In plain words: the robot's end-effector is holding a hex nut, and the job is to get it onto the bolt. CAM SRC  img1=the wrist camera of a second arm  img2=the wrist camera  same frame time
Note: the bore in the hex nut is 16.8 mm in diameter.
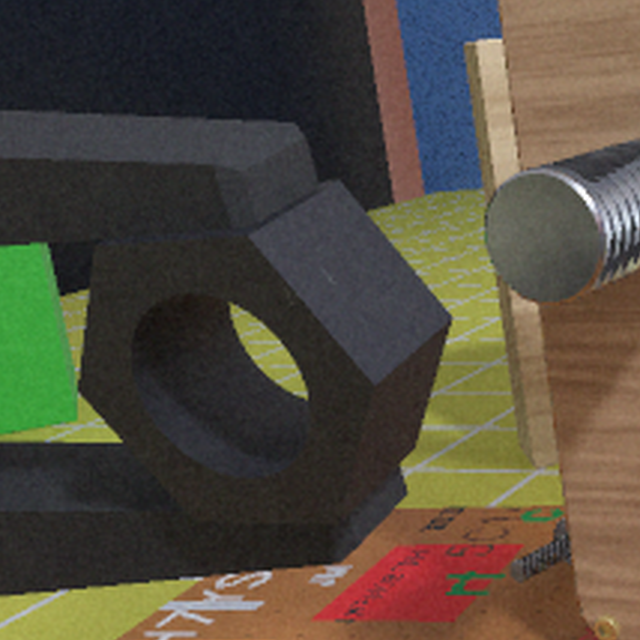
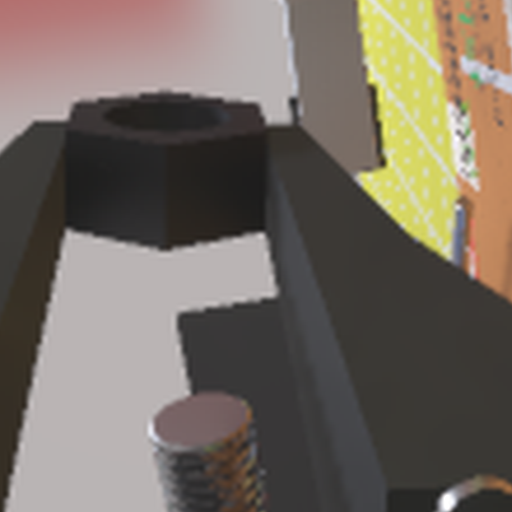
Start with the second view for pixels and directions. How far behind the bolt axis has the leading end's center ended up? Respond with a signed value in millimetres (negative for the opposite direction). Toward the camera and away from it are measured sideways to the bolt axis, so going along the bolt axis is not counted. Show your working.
The second view: leading end at [165, 214], bolt at [199, 418]
The first view: leading end at [310, 321], bolt at [541, 238]
Let g be the gap along the axis, d the offset away from the second view's camera, and s the offset to the right in the second view
s ≈ 0.8 mm
In the second view it looks 27.6 mm out along the axis: 0.85 g + 0.52 d = 27.6
In the first view it looks 22.0 mm out along the axis: 0.52 g - 0.84 d + 0.16 s = 22.0
Solving: g = 35.1 mm, d = -4.3 mm
So: -4.3

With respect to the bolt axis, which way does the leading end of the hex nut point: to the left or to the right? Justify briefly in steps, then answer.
Leading end at [165, 214]
10 mm back along its center line: [166, 142]
If it were straight, that would be at [152, 144]
The difference has a component of 14.3 px to the right
At about 7.6 px/mm, that's 14.3 / 7.6 = 1.9 mm
Its rear end leans asin(1.9 / 10) = 11° that way, so its leading end points to the left
So: left

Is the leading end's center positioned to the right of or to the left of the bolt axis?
right
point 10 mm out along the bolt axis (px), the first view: [494, 255]
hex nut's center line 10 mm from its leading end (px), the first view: [245, 369]
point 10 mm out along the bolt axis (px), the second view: [188, 361]
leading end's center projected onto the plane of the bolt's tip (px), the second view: [207, 433]
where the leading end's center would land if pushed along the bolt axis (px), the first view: [509, 249]

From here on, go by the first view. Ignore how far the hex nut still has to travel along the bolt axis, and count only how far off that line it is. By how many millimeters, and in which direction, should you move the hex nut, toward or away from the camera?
4.5 mm toward the camera

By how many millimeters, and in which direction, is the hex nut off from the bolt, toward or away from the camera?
4.5 mm away from the camera
